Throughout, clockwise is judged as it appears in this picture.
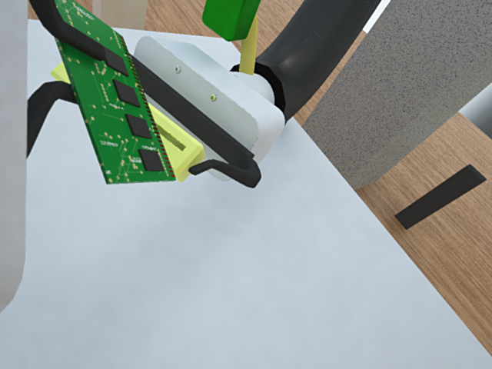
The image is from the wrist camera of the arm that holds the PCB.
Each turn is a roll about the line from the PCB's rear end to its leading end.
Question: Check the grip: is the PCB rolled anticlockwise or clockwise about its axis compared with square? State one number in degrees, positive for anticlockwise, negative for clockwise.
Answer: 23
